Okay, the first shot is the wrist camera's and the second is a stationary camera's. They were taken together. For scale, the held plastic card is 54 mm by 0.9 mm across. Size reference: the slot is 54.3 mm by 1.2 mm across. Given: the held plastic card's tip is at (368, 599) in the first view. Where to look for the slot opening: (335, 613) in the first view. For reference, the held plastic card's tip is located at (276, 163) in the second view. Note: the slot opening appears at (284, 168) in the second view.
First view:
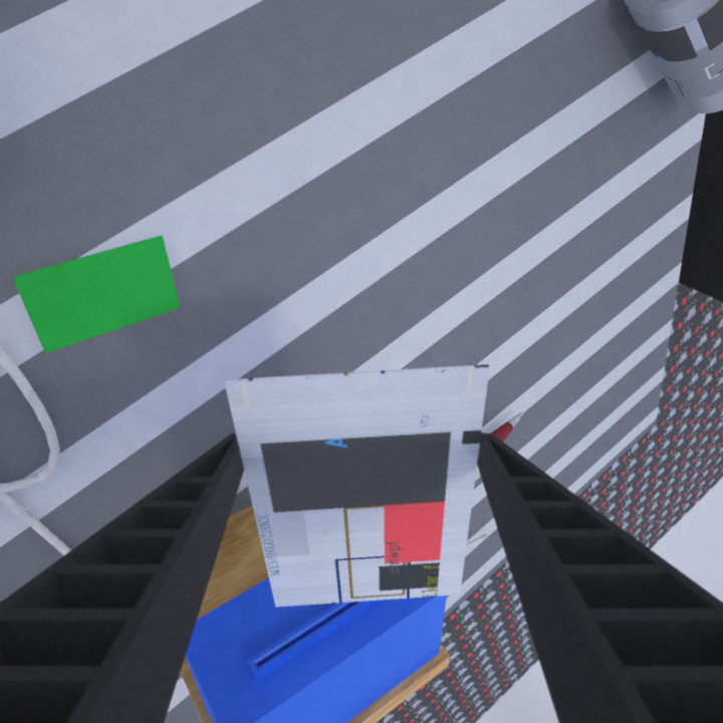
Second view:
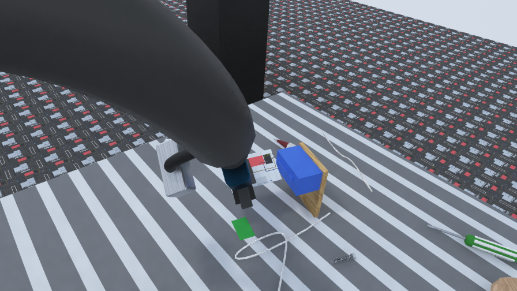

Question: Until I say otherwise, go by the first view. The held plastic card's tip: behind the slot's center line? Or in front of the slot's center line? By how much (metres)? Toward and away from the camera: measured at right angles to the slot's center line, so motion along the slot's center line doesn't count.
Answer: In front, 0.0031 m

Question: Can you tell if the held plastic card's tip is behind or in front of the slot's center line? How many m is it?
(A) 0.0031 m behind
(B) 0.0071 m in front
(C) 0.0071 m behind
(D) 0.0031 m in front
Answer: D

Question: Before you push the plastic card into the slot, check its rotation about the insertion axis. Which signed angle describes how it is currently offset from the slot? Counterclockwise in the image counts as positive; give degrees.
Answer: -32°

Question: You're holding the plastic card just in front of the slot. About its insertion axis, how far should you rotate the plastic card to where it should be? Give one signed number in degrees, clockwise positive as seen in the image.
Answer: -32°

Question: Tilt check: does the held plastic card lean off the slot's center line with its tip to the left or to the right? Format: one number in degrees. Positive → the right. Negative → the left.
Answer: 1

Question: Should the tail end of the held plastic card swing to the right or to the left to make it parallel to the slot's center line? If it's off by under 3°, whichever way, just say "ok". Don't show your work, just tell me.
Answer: ok

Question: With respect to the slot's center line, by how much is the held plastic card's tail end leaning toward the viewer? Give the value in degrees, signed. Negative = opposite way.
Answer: 1

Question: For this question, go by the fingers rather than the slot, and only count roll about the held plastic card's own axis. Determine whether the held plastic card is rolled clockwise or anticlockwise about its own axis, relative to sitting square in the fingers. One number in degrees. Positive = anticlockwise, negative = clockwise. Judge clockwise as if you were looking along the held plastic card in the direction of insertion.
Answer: 3
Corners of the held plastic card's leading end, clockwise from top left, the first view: (280, 604), (454, 592), (455, 595), (280, 607)
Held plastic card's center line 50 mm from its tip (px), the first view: (362, 488)
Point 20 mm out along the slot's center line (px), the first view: (333, 575)
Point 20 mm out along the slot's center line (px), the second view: (273, 171)
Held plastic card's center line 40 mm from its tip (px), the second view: (254, 169)
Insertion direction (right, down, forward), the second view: [0.92, -0.19, 0.35]
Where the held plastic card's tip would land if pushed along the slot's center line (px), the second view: (282, 162)
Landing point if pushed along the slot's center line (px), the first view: (368, 620)
